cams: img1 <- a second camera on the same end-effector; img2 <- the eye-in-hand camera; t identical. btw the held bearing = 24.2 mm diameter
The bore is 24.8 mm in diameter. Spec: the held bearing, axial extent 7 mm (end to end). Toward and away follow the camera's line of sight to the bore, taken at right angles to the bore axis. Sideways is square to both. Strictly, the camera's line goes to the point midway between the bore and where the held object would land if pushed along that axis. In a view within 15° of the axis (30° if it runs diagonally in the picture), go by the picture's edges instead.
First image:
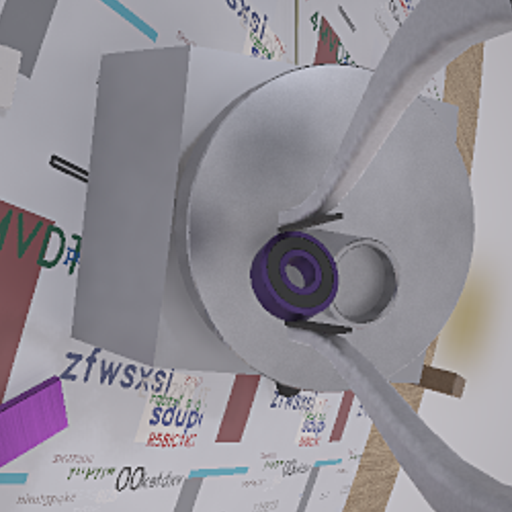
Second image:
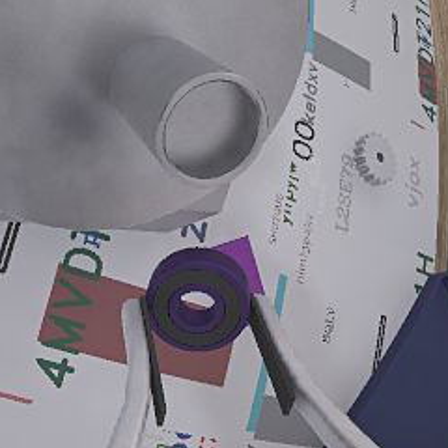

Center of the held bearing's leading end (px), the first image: (289, 280)
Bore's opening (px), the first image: (365, 284)
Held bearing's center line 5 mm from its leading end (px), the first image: (297, 274)
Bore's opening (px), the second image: (214, 133)
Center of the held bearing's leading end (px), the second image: (199, 293)
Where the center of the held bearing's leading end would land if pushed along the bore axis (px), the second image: (176, 256)
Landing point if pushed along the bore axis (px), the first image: (269, 272)

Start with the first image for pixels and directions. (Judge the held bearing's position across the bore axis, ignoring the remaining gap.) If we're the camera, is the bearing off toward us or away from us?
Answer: toward us

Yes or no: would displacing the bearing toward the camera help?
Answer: No
